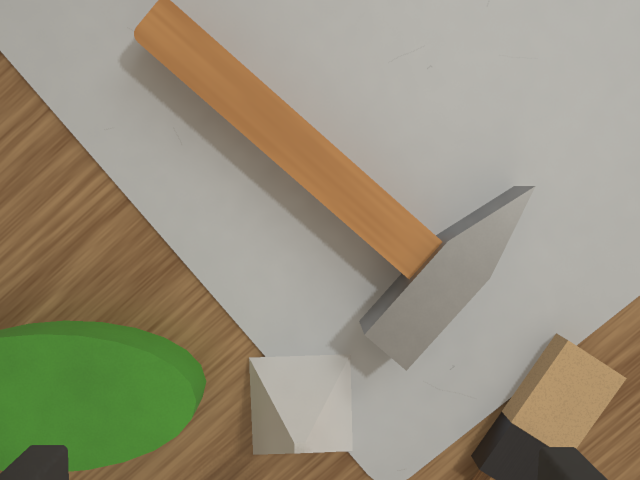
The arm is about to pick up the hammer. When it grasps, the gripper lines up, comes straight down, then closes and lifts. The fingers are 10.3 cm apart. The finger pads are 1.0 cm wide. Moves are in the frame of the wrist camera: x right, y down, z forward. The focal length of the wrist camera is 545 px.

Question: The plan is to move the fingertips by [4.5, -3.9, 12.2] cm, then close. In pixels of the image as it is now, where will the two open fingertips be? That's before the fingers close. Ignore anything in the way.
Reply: [298, 265] and [528, 267]

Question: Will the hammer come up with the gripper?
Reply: Yes.
